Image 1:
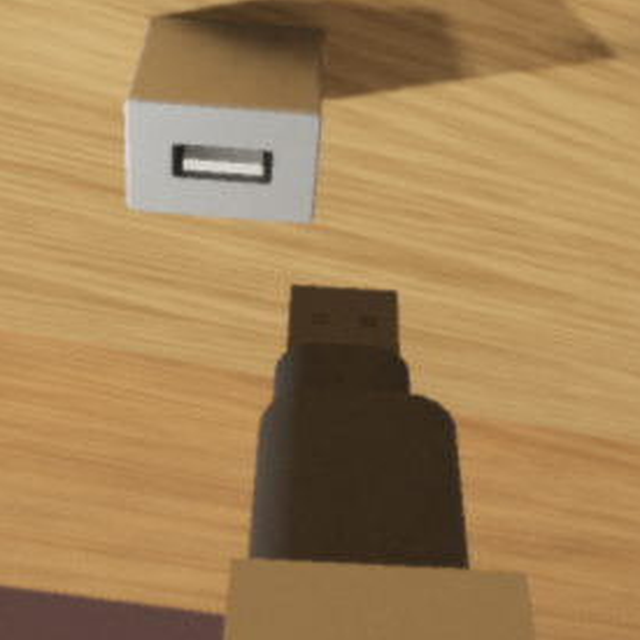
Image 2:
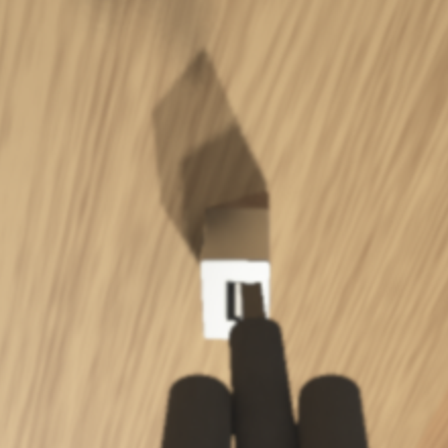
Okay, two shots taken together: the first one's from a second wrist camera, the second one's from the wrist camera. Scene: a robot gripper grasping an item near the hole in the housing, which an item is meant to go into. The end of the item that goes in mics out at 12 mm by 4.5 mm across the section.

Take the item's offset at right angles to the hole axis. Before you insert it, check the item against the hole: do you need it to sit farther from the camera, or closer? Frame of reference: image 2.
Farther
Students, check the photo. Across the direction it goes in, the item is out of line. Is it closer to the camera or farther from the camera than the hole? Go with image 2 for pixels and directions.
Closer
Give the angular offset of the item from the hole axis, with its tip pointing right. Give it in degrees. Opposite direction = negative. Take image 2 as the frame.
-4
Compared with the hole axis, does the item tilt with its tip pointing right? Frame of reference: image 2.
No
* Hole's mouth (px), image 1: (222, 164)
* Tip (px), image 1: (343, 300)
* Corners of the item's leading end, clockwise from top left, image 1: (290, 282), (398, 288), (394, 319), (288, 312)
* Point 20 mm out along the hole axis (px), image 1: (208, 258)
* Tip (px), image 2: (251, 305)
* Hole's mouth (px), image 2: (235, 301)
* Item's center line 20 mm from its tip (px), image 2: (258, 374)
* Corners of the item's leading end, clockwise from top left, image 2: (239, 281), (262, 280), (262, 327), (240, 328)
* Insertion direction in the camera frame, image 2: [0.00, -0.62, 0.79]
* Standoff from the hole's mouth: 0.021 m
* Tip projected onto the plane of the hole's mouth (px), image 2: (252, 247)
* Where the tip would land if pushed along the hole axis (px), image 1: (343, 200)
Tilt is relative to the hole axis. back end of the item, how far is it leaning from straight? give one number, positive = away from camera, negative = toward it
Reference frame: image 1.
+4°
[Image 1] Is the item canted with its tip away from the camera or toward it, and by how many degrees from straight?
Tip toward the camera, 4°
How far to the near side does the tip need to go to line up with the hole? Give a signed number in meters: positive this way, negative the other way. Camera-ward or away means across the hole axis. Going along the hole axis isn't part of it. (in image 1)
0.004
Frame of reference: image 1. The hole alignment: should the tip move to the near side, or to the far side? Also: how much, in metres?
Near side, 0.004 m
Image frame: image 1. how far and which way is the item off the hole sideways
15 mm right
